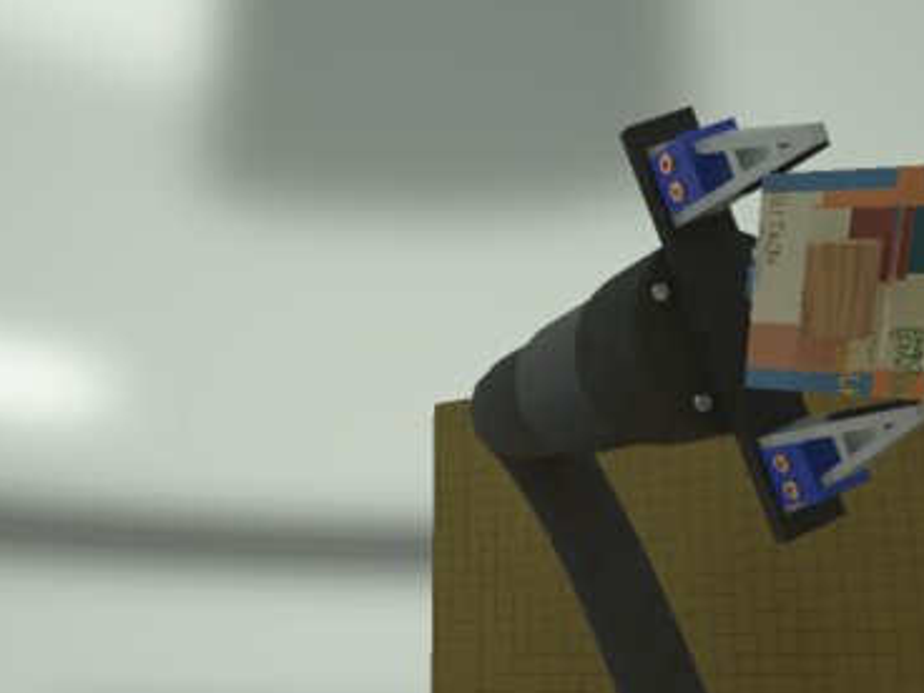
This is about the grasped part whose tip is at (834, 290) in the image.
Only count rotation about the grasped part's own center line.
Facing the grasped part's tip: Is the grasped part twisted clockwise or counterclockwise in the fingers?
Clockwise
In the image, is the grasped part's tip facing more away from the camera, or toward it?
Toward
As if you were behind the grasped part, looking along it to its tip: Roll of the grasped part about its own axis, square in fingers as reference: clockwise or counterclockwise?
Counterclockwise
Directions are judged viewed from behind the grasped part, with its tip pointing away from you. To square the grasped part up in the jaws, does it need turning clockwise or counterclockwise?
Clockwise
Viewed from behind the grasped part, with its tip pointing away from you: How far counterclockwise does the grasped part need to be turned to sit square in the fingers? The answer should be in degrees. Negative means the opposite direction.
-24.4
